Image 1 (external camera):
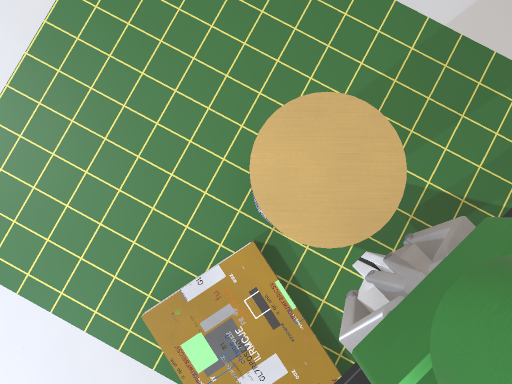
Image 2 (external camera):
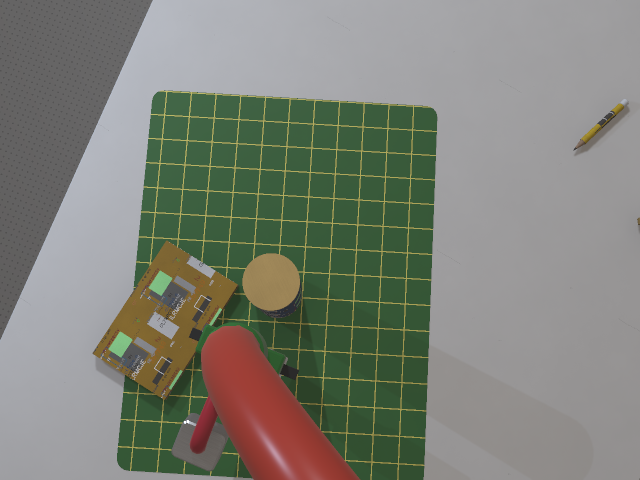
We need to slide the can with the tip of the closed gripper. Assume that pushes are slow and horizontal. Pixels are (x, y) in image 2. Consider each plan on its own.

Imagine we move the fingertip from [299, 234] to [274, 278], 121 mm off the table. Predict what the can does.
It starts to tip over.

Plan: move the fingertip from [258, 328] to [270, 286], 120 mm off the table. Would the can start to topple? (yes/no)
yes
